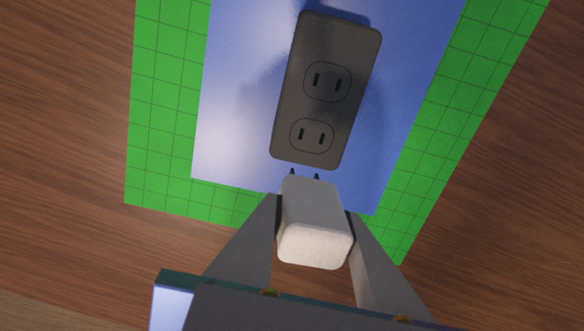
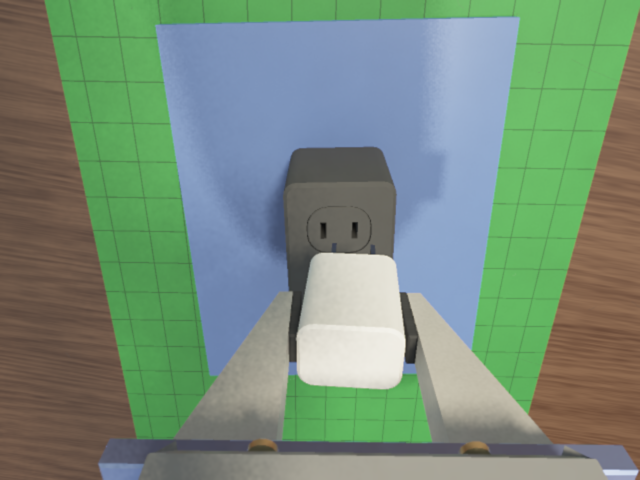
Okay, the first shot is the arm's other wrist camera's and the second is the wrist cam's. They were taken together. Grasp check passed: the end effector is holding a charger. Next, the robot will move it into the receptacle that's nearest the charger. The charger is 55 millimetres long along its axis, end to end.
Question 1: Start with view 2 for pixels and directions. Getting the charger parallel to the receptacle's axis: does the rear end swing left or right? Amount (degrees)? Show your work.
Tip at (353, 251)
50 mm back along its center line: (350, 347)
If it were straight, that would be at (363, 347)
The difference has a component of 13.2 px left
At about 4.05 px/mm, that's 13.2 / 4.05 = 3.3 mm
Its rear end leans asin(3.3 / 50) = 4° that way, so its tip points right
Answer: Right, 4°
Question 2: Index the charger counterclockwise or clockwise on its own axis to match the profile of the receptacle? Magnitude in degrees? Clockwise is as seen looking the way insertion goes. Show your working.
Across its tip, its midline runs from (332, 250) to (374, 252)
Matched to the receptacle, that would run from (332, 251) to (374, 252)
So it's rolled about 2° clockwise
Answer: Counterclockwise, 2°
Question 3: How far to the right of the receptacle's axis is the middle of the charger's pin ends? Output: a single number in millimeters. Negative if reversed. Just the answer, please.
4.6
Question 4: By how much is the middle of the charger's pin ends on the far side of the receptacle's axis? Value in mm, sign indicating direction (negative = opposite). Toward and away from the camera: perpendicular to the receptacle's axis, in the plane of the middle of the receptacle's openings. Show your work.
View 2: tip at (353, 251), receptacle at (339, 230)
View 1: tip at (302, 175), receptacle at (311, 136)
Let g be the gap along the axis, d the offset away from view 2's camera, and s the offset to the right in view 2
s ≈ 4.6 mm
In view 2 it looks 7.4 mm out along the axis: 0.44 g + 0.9 d - 0.02 s = 7.4
In view 1 it looks 19.0 mm out along the axis: 0.37 g - 0.89 d - 0.28 s = 19.0
Solving: g = 34.4 mm, d = -8.5 mm
Answer: -8.5
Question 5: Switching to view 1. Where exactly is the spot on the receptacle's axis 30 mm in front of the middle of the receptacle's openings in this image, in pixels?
(314, 158)
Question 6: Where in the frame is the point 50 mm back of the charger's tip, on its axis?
(314, 240)
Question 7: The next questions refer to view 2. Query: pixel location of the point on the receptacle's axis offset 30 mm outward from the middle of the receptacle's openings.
(341, 267)
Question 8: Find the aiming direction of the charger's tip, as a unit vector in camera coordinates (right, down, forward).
[0.07, -0.45, 0.89]
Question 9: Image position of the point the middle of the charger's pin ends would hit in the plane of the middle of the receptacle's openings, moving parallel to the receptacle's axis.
(348, 210)
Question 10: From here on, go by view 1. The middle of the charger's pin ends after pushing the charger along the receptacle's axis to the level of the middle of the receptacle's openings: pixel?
(301, 148)
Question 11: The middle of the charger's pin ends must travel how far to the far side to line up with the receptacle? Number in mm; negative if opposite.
-7.0
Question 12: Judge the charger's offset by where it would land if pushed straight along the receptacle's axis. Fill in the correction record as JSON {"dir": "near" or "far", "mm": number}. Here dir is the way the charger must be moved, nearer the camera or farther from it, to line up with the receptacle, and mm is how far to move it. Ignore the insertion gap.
{"dir": "near", "mm": 7.0}
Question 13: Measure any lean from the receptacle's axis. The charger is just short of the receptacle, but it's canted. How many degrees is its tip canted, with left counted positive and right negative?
+4°
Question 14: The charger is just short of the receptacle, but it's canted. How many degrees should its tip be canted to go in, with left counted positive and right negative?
-4°
